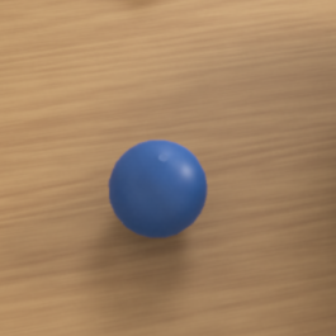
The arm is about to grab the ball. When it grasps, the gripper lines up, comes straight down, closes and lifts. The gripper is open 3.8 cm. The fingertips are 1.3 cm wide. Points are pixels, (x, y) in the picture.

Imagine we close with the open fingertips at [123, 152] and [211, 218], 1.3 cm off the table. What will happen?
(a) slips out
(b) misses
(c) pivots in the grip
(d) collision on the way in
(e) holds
e
